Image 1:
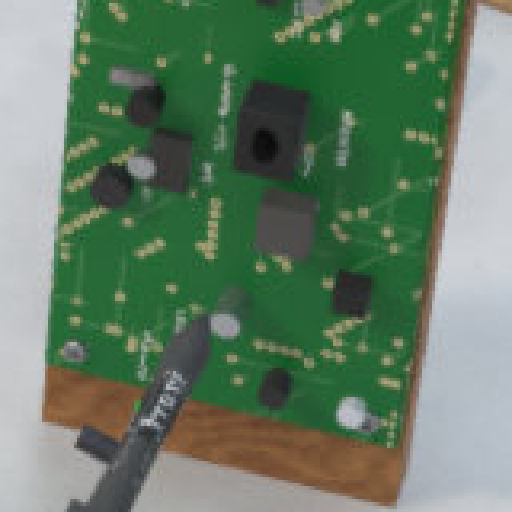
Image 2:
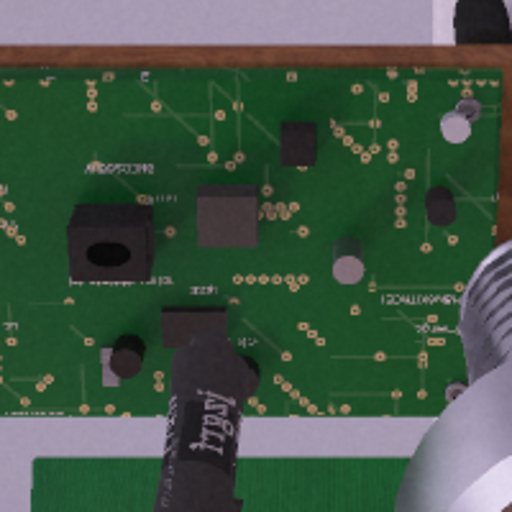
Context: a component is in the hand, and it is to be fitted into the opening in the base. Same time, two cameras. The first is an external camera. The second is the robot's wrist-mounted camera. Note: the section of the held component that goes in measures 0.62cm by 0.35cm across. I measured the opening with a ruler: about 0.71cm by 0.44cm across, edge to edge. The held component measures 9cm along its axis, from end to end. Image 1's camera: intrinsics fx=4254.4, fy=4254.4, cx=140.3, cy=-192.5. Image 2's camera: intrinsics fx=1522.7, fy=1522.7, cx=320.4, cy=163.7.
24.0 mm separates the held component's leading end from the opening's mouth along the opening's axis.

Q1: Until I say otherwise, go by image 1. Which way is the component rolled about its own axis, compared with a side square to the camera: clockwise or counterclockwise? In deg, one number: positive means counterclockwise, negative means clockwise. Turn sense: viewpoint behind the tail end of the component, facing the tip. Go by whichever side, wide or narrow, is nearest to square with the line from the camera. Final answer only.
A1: -1
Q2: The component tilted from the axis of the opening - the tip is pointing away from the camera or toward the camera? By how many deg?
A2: 1° toward
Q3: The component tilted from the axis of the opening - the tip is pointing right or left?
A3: right
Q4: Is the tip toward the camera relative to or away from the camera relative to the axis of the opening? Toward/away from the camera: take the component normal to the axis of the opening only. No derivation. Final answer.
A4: away
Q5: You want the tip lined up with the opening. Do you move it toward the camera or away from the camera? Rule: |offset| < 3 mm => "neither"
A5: toward
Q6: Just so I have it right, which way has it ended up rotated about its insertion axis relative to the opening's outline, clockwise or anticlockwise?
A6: Clockwise
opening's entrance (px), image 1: x=264, y=146
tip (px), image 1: x=203, y=323
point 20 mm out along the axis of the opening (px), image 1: x=233, y=219
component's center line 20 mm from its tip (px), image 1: x=163, y=400
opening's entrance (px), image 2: x=108, y=254
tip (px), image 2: x=213, y=338
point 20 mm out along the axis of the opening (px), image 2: x=90, y=312
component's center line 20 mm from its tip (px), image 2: x=204, y=416
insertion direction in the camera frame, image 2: [0.00, -0.36, 0.93]
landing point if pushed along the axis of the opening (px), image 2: x=224, y=266
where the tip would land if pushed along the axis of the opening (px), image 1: x=241, y=234
